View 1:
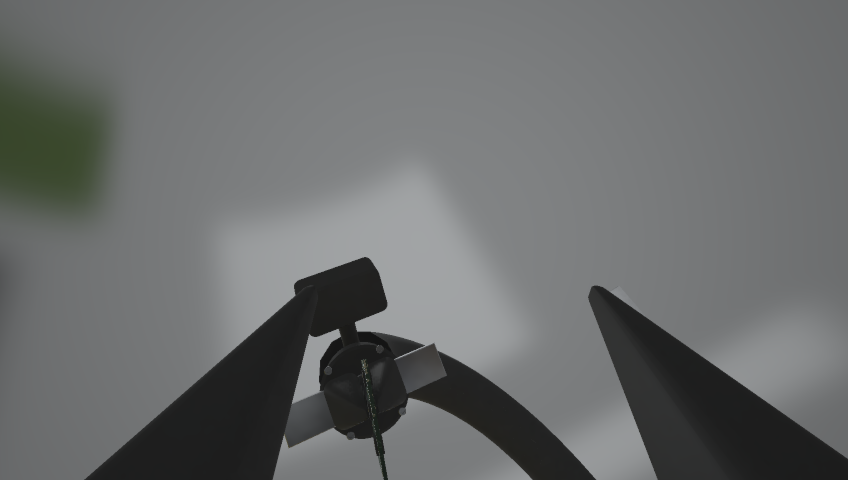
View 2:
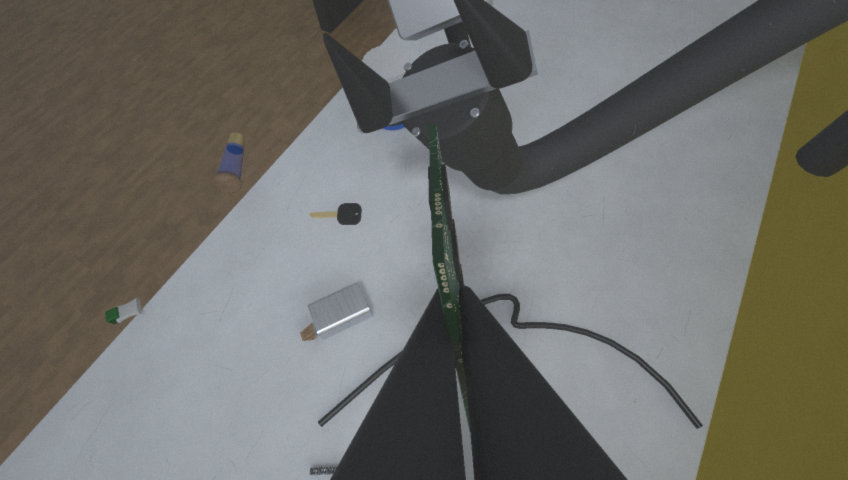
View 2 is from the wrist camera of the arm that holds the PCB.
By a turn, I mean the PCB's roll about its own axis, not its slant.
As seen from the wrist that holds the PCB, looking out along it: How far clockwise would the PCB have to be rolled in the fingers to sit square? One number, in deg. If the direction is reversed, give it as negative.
10

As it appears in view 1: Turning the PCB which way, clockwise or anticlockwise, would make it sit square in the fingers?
anticlockwise

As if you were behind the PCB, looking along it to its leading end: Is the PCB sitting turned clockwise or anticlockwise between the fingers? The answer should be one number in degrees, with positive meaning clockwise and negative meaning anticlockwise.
-10

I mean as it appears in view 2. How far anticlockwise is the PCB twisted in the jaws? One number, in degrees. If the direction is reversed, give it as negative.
10
